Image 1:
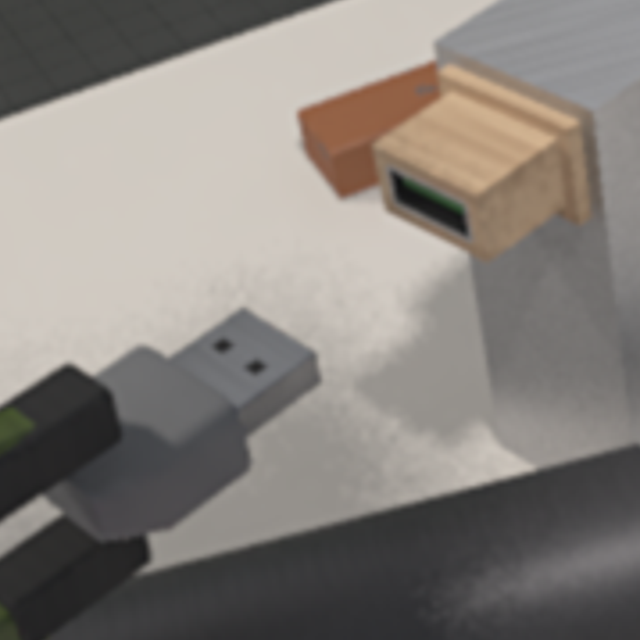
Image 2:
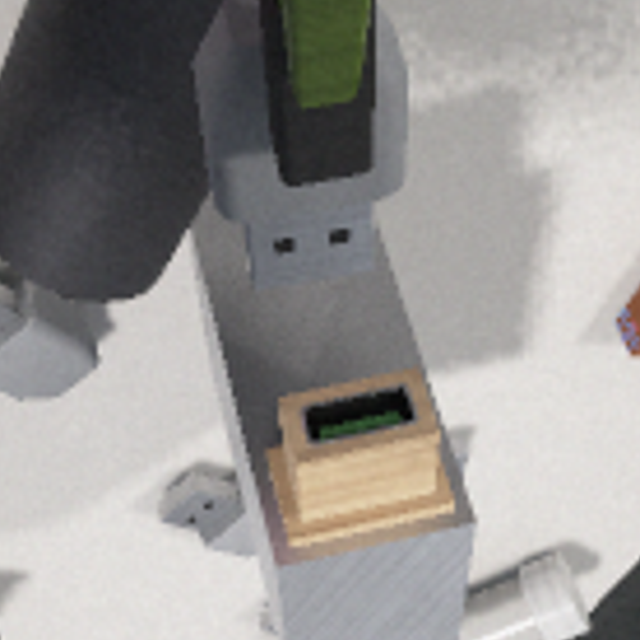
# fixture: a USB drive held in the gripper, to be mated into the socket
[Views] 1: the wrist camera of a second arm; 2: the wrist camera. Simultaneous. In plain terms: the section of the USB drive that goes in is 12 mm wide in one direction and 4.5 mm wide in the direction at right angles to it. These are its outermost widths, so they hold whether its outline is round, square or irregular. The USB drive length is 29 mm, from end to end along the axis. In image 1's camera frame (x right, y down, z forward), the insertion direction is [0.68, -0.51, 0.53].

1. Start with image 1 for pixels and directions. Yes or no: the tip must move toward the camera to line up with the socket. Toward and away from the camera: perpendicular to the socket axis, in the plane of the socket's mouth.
no
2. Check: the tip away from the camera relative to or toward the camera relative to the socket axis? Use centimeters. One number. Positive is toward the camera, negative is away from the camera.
0.34
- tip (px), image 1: (283,343)
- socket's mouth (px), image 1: (429,203)
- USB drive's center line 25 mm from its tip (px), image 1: (97,475)
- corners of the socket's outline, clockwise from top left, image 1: (389,168), (464,205), (470,239), (395,201)
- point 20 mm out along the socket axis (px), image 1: (299,293)
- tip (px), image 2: (310,265)
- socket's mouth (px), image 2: (358,414)
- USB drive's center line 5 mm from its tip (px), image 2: (308,228)
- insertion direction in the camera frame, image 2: [0.07, 0.42, 0.91]
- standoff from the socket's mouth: 2.67 cm
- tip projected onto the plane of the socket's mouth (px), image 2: (318,423)
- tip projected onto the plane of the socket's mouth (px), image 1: (458,218)
